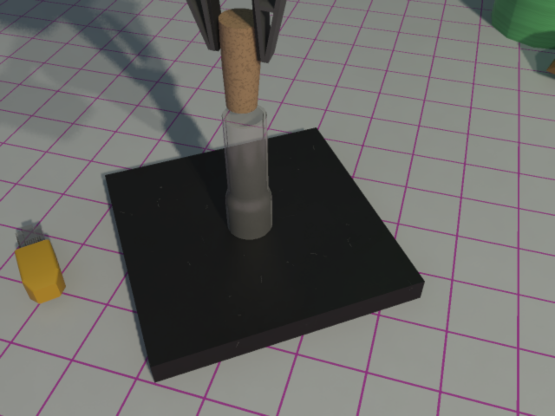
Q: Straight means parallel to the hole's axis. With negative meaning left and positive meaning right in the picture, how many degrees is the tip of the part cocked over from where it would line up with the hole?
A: -2°

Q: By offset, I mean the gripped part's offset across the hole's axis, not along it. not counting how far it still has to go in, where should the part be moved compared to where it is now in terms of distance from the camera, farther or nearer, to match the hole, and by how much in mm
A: nearer, 4.2 mm

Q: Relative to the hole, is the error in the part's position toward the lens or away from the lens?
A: Away from the lens

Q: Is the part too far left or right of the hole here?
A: left
